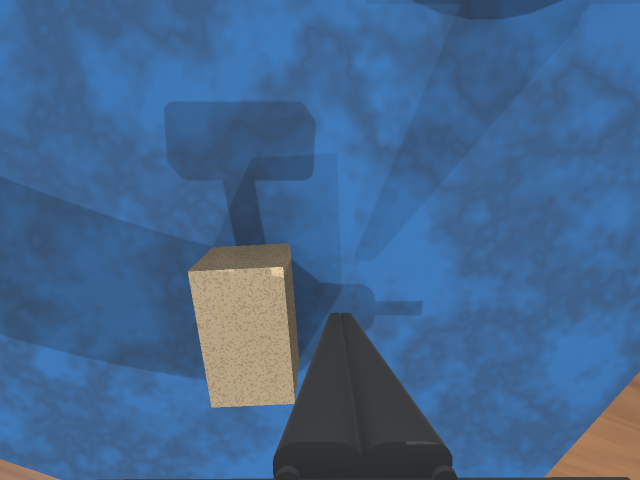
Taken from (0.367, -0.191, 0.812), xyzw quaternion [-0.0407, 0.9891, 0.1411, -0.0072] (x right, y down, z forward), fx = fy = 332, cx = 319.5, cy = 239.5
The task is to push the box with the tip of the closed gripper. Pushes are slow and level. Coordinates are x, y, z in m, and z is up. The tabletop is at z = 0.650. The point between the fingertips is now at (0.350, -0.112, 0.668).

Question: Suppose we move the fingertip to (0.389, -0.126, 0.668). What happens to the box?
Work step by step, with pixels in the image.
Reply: The push goes from (340, 316) to (260, 283).
In the image, it goes mostly left.
The center of mass is at (252, 322).
The push's line passes above the center of mass.
Pushing left, above the center of mass, turns it counterclockwise.
Answer: It slides, and turns counterclockwise by about 30° (seen from above).

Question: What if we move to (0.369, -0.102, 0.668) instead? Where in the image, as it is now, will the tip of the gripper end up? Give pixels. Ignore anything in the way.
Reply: (300, 331)

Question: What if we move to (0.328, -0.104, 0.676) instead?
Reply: (385, 342)

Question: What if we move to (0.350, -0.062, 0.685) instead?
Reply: (331, 427)

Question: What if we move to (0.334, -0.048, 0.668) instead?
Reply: (357, 425)

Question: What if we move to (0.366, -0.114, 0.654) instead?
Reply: (308, 296)

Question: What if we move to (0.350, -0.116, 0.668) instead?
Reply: (341, 309)
